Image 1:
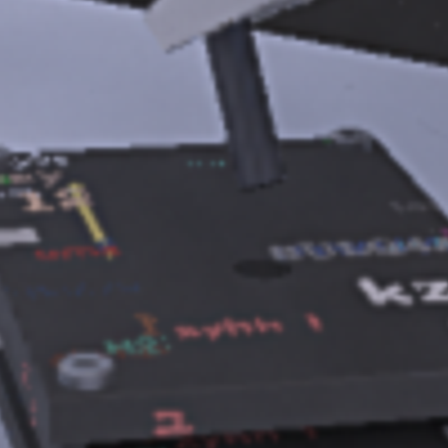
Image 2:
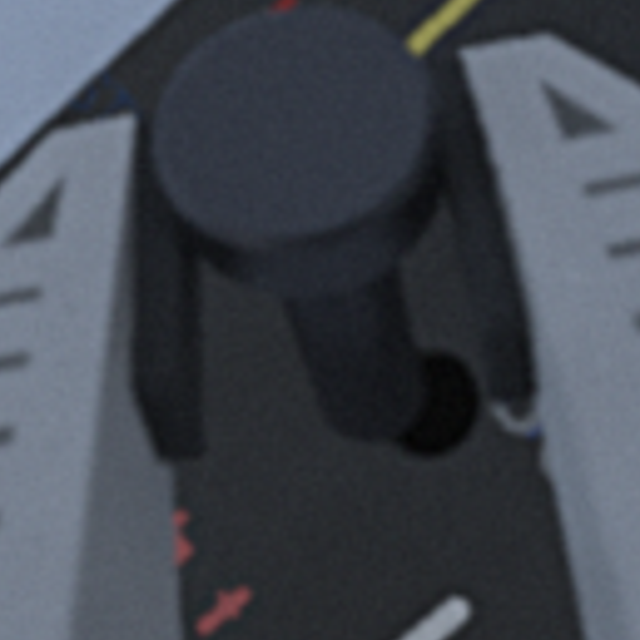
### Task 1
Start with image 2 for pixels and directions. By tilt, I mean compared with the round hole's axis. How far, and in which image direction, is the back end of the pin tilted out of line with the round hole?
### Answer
6.0° to the right

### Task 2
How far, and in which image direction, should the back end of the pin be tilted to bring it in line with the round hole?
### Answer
6.0° to the left

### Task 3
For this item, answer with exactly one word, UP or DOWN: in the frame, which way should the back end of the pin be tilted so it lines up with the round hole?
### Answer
DOWN

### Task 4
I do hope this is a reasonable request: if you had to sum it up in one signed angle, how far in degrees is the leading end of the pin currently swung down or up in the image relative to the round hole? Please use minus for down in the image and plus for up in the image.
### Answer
-19.3°

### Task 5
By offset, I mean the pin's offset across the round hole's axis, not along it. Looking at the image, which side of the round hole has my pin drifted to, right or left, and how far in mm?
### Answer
Left, 1.0 mm
